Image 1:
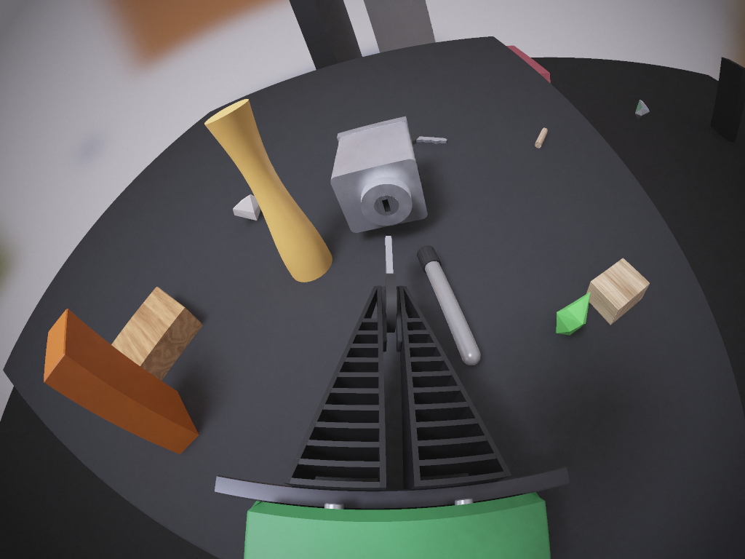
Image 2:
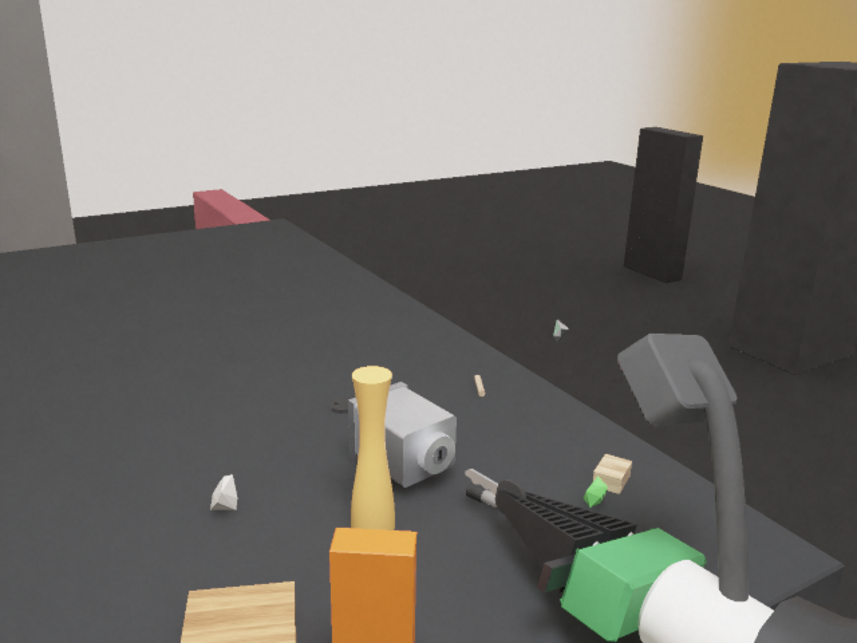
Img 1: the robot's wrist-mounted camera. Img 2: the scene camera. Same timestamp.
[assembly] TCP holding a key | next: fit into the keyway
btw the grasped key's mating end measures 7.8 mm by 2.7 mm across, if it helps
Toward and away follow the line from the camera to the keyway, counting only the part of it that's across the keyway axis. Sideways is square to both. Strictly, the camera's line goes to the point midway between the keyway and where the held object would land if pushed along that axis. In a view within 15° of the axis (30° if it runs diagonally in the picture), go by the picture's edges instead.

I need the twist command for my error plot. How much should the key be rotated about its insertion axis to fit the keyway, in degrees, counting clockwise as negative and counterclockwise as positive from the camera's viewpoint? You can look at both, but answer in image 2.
16°
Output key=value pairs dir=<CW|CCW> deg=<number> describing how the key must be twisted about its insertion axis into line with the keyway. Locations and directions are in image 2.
dir=CCW deg=16
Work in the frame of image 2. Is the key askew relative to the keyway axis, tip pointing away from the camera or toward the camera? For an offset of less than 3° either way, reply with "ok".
ok
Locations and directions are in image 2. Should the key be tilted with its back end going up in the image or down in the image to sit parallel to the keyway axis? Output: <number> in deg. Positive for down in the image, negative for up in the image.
2
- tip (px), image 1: [388, 238]
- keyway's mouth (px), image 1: [386, 205]
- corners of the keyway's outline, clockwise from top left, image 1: [381, 200], [387, 199], [391, 210], [385, 212]
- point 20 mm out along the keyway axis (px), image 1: [387, 228]
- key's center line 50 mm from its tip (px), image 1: [390, 321]
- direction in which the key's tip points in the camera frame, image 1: [0.01, -0.72, 0.69]
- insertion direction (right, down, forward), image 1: [0.00, -0.75, 0.66]
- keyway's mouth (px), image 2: [439, 455]
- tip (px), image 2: [466, 472]
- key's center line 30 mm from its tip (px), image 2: [498, 491]
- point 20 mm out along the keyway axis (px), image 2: [459, 467]
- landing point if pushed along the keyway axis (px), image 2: [439, 455]
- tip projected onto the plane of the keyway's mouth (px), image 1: [386, 205]
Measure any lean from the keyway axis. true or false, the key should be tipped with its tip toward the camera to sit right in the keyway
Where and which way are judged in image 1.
true
